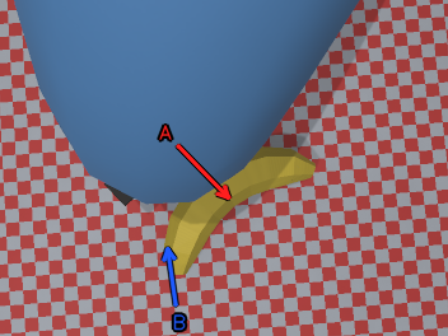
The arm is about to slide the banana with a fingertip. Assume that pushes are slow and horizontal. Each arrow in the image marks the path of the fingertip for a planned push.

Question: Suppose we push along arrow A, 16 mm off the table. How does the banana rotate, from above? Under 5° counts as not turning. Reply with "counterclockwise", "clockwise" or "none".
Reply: none
